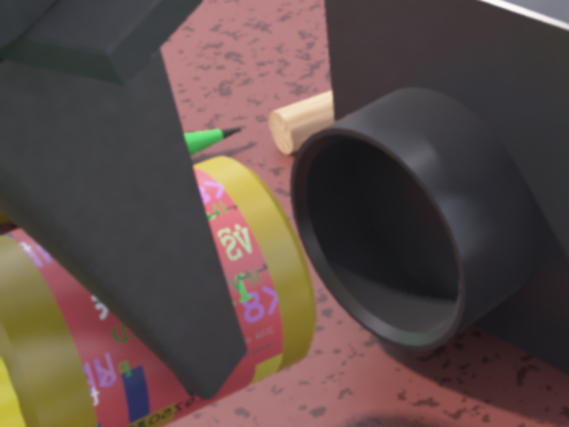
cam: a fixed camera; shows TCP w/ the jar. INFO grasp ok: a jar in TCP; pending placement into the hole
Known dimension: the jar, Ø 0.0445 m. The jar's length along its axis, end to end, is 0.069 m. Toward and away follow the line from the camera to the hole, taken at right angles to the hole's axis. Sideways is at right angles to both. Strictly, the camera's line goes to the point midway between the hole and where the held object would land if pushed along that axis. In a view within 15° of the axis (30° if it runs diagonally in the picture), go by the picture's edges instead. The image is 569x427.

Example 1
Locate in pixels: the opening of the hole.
(373, 241)
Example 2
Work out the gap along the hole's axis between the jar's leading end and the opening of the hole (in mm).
30
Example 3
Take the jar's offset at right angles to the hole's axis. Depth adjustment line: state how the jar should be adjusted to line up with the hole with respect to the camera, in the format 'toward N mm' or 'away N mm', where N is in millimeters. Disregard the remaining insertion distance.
away 9 mm
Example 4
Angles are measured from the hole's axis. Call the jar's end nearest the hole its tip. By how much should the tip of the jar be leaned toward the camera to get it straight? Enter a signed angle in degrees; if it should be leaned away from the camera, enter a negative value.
-8°
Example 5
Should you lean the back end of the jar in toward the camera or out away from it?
toward
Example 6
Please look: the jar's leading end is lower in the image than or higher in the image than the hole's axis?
Higher
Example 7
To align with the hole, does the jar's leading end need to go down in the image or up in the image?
Down
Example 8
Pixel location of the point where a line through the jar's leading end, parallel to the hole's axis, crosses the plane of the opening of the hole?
(370, 194)
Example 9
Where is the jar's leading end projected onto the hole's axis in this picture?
(268, 306)
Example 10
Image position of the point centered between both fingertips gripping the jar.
(106, 335)
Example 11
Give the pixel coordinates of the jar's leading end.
(263, 257)
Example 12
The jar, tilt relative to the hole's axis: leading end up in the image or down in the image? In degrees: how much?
8° down
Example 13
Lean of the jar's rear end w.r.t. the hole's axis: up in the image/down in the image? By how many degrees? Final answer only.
8° up
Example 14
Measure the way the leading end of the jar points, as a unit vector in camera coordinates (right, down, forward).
[0.77, -0.30, 0.56]
